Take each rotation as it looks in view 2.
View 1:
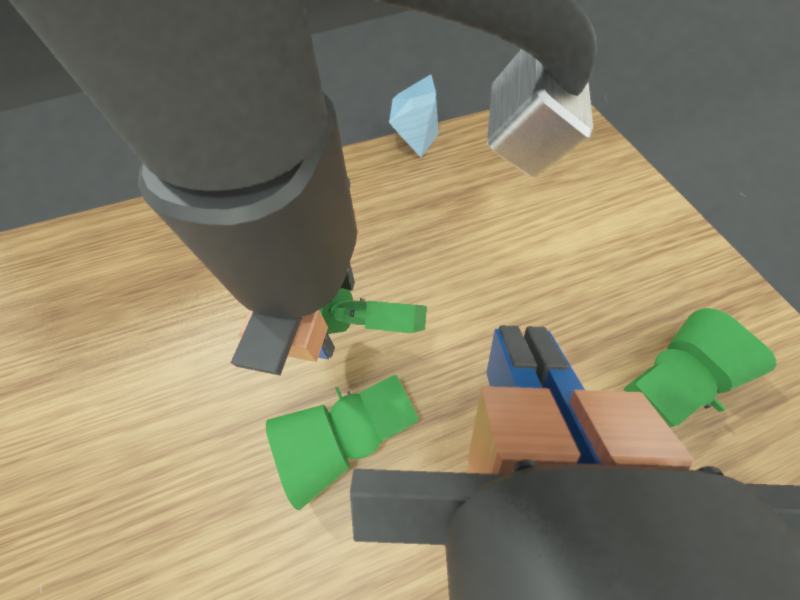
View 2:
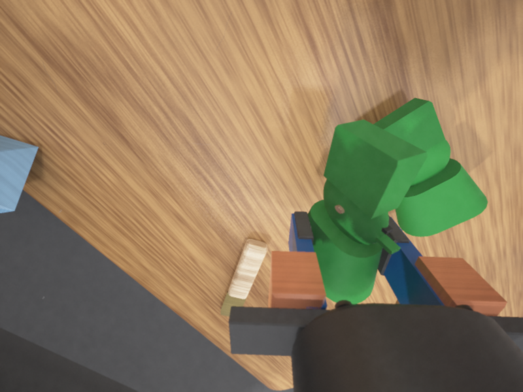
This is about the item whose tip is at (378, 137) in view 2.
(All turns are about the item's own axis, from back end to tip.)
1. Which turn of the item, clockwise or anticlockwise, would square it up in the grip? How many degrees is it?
27.2 degrees clockwise
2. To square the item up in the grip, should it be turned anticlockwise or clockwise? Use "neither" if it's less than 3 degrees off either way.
Clockwise
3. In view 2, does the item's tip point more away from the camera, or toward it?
Toward
